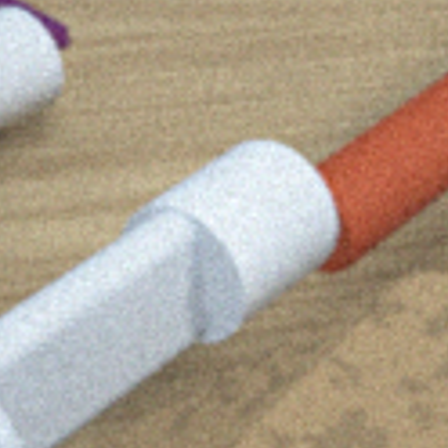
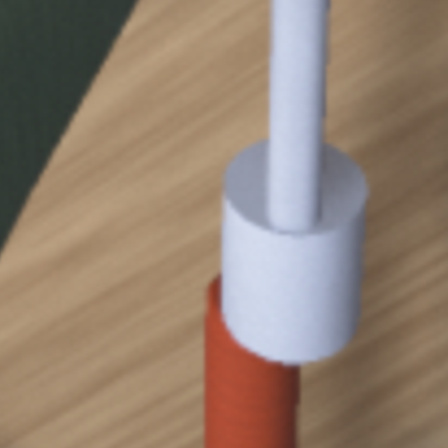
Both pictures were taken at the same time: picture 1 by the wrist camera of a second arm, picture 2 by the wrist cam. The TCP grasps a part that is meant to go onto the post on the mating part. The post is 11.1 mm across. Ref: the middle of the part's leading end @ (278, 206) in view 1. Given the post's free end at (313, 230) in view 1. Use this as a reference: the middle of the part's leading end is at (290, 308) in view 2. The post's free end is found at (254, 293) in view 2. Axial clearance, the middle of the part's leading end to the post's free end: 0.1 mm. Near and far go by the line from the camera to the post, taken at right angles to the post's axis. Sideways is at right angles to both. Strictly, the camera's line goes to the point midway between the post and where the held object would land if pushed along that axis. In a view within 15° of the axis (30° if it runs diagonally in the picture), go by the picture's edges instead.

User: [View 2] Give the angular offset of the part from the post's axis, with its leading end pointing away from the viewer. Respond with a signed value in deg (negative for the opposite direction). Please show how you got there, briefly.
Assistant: If it were straight, the part would be seen about 45° from end-on
It's seen about 45° from end-on
Its back end leans 45 - 45 = 0°
So: 0
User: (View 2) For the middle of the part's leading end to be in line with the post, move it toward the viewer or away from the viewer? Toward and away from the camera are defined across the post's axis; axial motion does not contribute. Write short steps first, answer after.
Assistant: View 2: leading end at (290, 308), post at (254, 293)
View 1: leading end at (278, 206), post at (313, 230)
Let g be the gap along the axis, d the offset away from view 2's camera, and s the offset to the right in view 2
s ≈ 4.2 mm
In view 2 it looks -1.3 mm out along the axis: 0.72 g + 0.7 d - 0.01 s = -1.3
In view 1 it looks -4.3 mm across the axis (down is positive): 0.76 d - 0.65 s = -4.3
Solving: g = 0.3 mm, d = -2.1 mm
So: Away
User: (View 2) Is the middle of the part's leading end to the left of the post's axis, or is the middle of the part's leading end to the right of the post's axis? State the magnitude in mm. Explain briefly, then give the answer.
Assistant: Leading end at (290, 308), post at (254, 293)
Gap along the axis ≈ 0.1 mm
Pushed straight on, it lands at (290, 309)
Its miss has a component of 37.1 px to the right
Scale that way ≈ 8.87 px/mm
Offset = 37.1 / 8.87 = 4.2 mm
So: 4.2 mm right
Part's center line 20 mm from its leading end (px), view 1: (163, 288)
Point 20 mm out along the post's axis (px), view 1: (200, 314)
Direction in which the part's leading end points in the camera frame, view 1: [0.47, -0.47, 0.75]
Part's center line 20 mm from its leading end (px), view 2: (295, 160)
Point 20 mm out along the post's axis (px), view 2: (257, 147)
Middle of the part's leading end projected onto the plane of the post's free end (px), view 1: (279, 205)
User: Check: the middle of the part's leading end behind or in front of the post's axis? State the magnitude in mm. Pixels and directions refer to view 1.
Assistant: 1.9 mm behind
